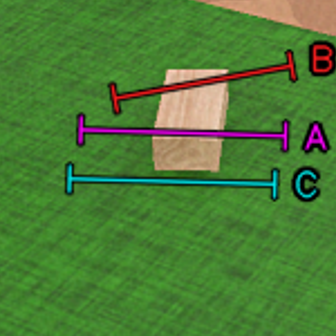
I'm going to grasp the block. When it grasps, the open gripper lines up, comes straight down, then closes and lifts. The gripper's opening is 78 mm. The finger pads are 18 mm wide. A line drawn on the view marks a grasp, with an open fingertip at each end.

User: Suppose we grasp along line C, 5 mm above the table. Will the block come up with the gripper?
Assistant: No
